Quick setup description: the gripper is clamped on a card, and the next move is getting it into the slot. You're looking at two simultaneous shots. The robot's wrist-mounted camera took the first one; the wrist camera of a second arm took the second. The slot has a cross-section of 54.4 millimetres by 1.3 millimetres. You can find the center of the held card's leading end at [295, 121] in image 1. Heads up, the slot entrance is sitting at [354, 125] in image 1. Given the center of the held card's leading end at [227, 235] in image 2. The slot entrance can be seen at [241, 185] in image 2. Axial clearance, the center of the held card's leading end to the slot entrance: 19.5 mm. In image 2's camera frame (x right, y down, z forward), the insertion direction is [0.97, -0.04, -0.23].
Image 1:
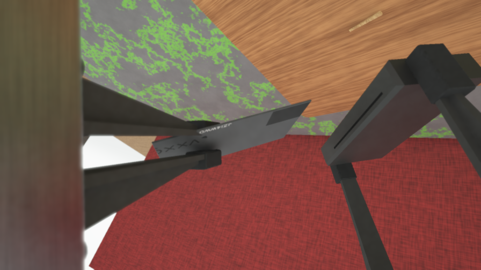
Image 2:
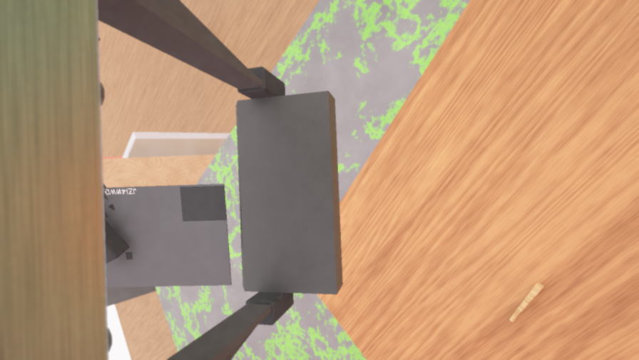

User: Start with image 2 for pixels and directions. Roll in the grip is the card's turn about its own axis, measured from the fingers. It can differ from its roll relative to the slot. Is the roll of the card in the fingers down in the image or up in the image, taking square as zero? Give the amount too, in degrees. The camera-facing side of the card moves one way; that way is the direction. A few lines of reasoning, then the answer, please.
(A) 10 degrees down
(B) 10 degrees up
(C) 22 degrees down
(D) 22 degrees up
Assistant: Across its tip, its midline runs from [224, 186] to [231, 282]
Square in the fingers, that would run from [217, 193] to [236, 271]
So it's rolled about 22° up in the image
So: D
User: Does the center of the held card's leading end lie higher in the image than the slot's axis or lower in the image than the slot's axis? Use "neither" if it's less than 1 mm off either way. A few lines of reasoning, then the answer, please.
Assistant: Tip at [227, 235], slot at [241, 185]
Gap along the axis ≈ 19.5 mm
Pushed straight in, it lands at [262, 235]
Its miss has a component of 49.6 px down in the image
Scale that way ≈ 2.11 px/mm
Offset = 49.6 / 2.11 = 23.5 mm
So: lower
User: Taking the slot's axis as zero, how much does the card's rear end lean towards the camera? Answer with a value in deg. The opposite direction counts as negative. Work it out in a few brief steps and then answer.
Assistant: Tip at [227, 235]
50 mm back along its center line: [135, 237]
If it were straight, that would be at [146, 235]
The difference has a component of 12.1 px closer to the camera
At about 1.38 px/mm, that's 12.1 / 1.38 = 8.8 mm
Its rear end leans asin(8.8 / 50) = 10° that way, so its tip points farther from the camera
So: +10
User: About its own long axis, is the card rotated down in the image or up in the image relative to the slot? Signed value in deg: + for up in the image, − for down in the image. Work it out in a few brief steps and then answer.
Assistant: Across its tip, its midline runs from [224, 186] to [231, 282]
Matched to the slot, that would run from [226, 185] to [229, 284]
So it's rolled about 8° down in the image
So: -8
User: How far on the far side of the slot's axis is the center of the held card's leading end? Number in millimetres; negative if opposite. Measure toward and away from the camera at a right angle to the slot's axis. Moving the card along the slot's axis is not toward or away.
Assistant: +23.3
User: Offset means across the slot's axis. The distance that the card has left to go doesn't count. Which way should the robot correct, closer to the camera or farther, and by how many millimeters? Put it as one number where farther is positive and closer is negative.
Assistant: -23.3 mm
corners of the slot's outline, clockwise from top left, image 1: [380, 93], [381, 95], [335, 148], [334, 146]
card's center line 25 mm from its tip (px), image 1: [259, 131]
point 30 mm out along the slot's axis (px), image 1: [300, 132]
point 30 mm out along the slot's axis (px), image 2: [182, 188]
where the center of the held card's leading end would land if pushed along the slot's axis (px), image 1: [323, 118]
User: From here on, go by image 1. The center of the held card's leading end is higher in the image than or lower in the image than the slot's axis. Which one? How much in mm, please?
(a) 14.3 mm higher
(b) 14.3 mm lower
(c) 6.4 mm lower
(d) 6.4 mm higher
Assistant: d
